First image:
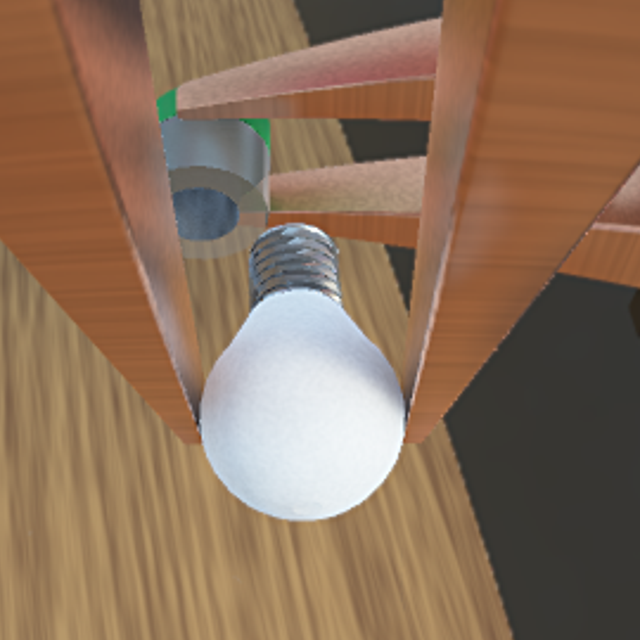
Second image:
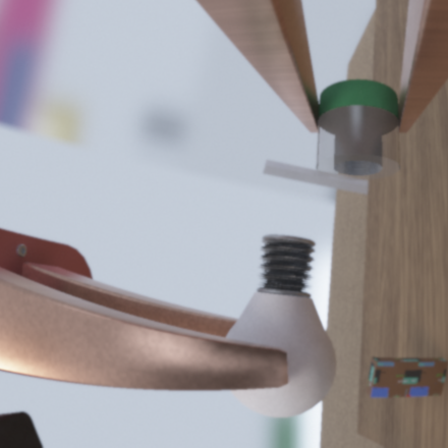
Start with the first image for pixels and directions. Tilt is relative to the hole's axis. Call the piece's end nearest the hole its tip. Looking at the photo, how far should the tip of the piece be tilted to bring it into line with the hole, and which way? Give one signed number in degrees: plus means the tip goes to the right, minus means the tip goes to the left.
1.9°

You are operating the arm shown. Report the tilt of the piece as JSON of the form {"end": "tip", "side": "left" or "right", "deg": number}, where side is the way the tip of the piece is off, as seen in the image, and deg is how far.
{"end": "tip", "side": "left", "deg": 1.9}

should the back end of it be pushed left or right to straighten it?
left

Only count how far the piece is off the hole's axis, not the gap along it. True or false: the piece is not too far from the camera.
True

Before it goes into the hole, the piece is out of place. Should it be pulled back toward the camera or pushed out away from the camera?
Pushed out

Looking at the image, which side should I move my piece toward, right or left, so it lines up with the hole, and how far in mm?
Left, 16 mm

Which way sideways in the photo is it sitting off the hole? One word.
right

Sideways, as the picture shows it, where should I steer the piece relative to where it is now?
Further left

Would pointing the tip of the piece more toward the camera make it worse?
No
